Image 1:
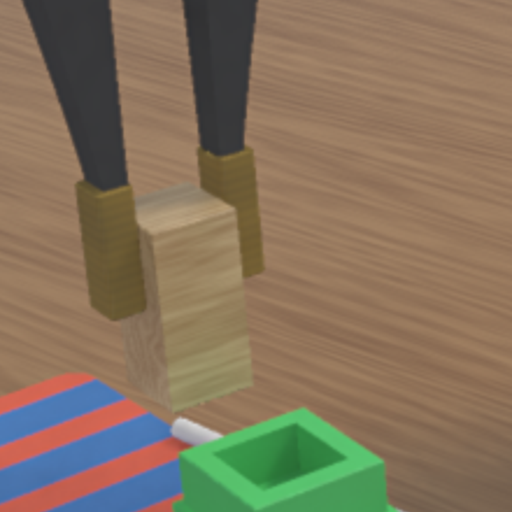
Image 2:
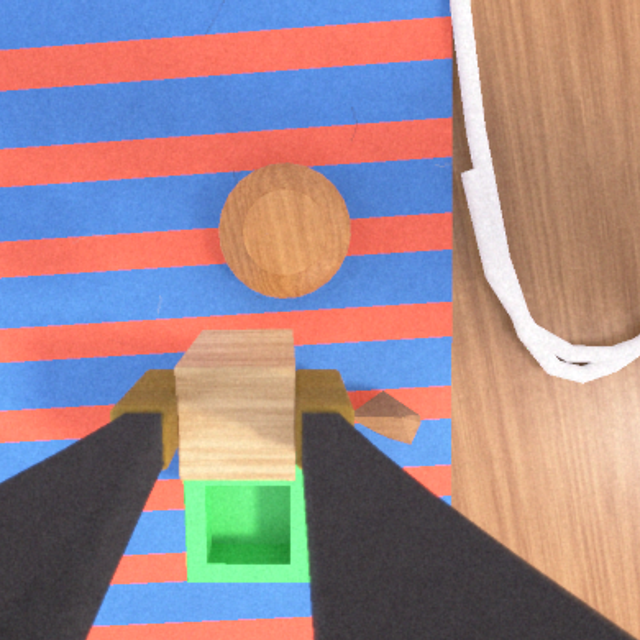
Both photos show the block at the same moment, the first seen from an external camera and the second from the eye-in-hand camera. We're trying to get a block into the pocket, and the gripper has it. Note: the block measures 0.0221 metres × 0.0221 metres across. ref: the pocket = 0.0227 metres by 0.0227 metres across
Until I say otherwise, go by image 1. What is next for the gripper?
Move the block 19.1 mm right and 37.5 mm to the near side. Then slide it straight in.
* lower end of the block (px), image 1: (190, 384)
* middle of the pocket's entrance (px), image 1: (280, 455)
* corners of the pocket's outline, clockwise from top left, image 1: (211, 453), (296, 422), (349, 458), (263, 491)
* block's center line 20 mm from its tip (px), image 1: (181, 308)
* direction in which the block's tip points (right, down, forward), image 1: [0.06, 0.90, 0.43]
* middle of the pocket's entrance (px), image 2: (248, 525)
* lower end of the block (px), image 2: (248, 373)
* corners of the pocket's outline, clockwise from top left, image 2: (204, 485), (290, 485), (290, 564), (207, 564)
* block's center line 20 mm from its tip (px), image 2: (244, 391)
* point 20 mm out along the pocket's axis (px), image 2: (244, 560)
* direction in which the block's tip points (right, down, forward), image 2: [0.02, -0.25, 0.97]
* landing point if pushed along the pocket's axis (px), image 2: (248, 371)
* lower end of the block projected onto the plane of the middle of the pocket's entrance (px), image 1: (190, 390)
